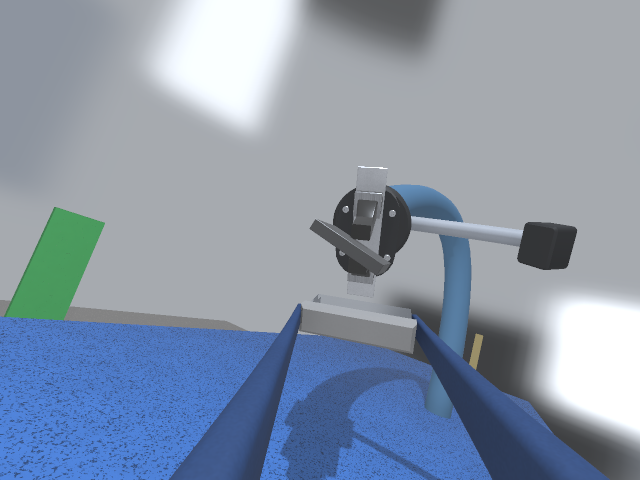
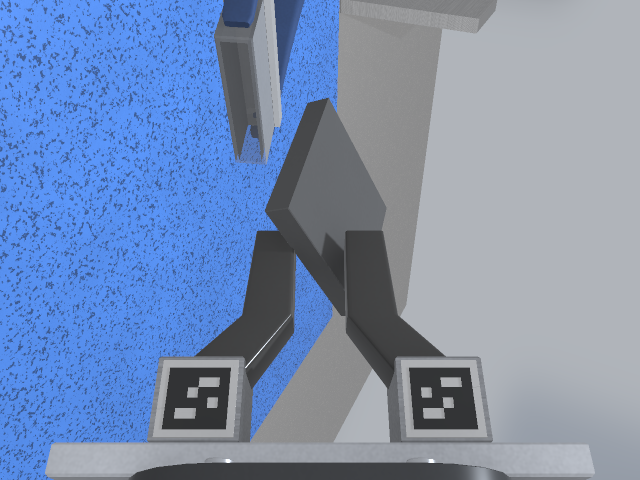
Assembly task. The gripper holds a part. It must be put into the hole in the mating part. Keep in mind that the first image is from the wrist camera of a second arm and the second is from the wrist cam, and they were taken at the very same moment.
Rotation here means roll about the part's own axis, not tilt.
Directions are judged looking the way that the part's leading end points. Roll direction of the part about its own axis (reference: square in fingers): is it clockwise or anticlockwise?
anticlockwise
